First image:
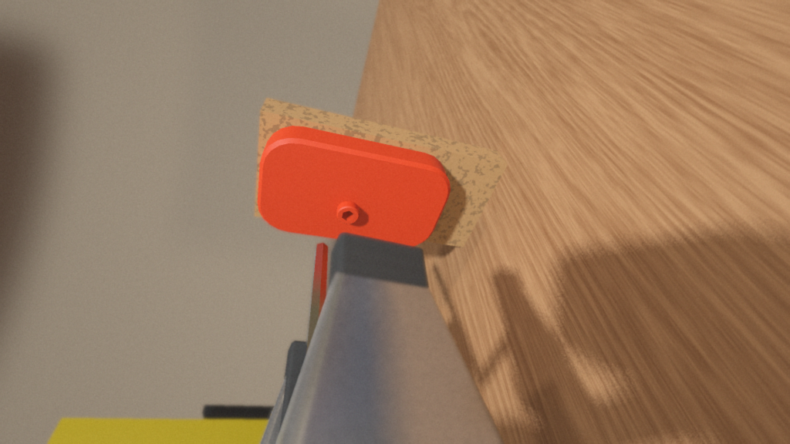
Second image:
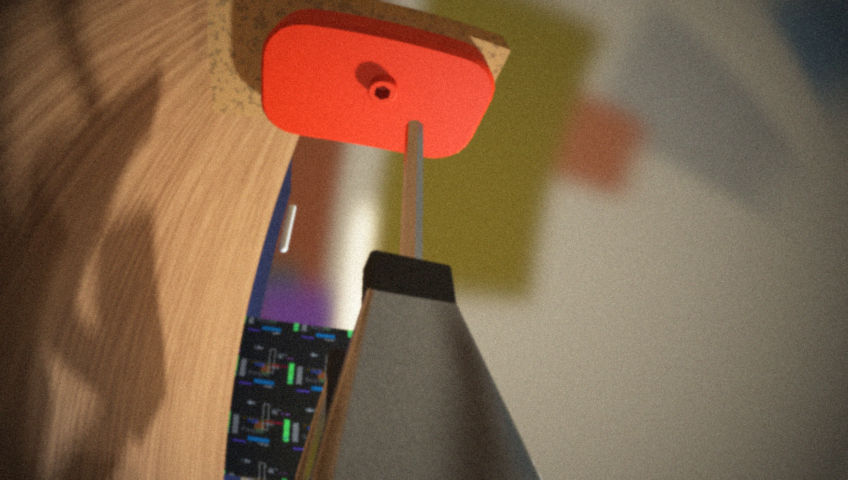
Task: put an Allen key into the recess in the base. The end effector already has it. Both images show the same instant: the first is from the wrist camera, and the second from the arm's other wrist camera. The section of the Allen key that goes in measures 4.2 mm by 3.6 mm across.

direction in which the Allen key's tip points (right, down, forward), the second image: [0.01, -0.91, 0.42]
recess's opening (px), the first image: [348, 215]

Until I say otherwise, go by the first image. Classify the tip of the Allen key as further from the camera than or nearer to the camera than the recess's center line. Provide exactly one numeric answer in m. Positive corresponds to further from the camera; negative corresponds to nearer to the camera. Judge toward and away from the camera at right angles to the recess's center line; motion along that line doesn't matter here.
0.0012
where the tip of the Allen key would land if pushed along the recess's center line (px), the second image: [413, 91]
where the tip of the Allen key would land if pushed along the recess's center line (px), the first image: [324, 217]
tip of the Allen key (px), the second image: [414, 124]
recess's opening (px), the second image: [382, 92]
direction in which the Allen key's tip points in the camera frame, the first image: [-0.14, -0.48, 0.87]
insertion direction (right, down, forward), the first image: [-0.10, -0.63, 0.77]

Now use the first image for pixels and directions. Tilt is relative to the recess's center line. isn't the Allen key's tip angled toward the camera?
no

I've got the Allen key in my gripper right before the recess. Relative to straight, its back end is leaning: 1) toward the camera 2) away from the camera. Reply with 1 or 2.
1
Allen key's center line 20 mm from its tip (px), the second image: [412, 198]
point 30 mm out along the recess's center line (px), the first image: [348, 280]
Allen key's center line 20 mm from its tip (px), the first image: [318, 288]
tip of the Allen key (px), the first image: [321, 247]
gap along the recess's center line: 0.0151 m
